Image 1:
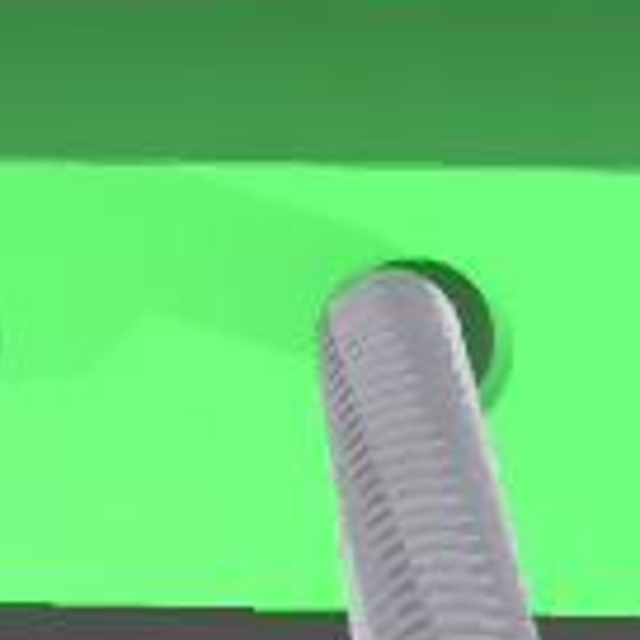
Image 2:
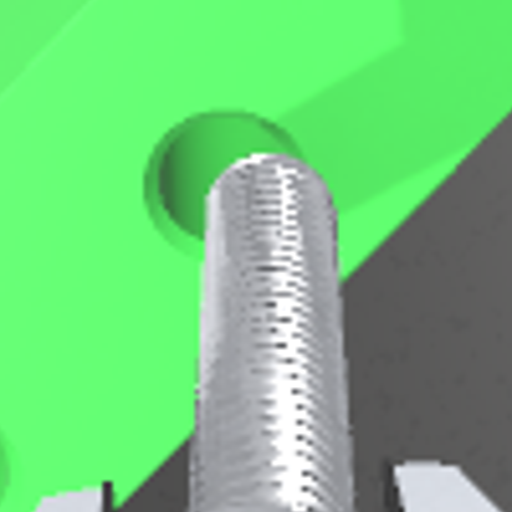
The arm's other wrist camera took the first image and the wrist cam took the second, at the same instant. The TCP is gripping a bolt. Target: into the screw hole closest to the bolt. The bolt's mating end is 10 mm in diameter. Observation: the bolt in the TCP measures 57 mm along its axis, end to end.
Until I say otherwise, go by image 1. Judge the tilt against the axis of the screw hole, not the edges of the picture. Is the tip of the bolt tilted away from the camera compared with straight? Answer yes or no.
no
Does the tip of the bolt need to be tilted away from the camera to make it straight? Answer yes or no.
yes
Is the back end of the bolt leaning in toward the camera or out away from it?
away
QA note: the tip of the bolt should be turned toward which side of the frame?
Right
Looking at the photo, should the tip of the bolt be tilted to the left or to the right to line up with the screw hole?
To the right.
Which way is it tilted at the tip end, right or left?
left
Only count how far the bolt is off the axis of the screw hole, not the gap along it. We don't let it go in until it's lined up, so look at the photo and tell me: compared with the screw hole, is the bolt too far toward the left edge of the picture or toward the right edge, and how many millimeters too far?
Toward the left edge, 2.0 mm
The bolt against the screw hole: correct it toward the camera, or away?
away
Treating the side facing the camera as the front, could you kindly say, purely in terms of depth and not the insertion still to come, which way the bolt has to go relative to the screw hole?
Toward the back
